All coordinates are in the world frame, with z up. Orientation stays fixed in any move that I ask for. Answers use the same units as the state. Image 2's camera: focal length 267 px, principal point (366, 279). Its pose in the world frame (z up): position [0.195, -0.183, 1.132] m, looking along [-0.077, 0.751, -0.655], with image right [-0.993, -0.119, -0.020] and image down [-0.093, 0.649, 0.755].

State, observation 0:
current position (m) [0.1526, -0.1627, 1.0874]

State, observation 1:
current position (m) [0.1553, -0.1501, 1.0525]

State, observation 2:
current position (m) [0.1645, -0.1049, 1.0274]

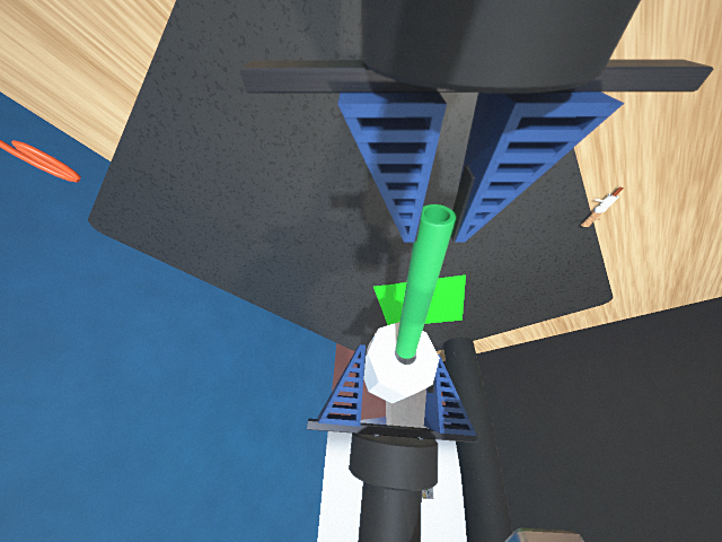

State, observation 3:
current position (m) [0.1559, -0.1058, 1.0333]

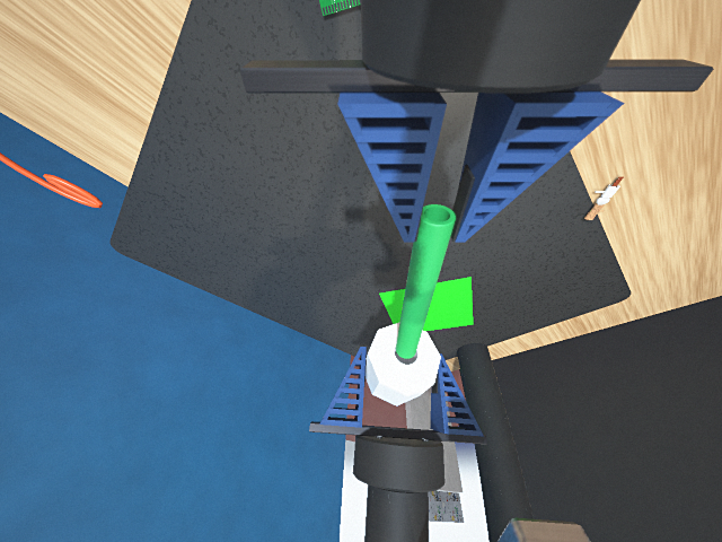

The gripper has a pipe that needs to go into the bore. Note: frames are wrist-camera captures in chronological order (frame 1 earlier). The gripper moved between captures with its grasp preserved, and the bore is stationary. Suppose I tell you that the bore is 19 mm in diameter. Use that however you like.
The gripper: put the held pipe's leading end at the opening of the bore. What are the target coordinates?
[0.1556, -0.1041, 1.0357]
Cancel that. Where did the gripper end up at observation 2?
[0.1645, -0.1049, 1.0274]
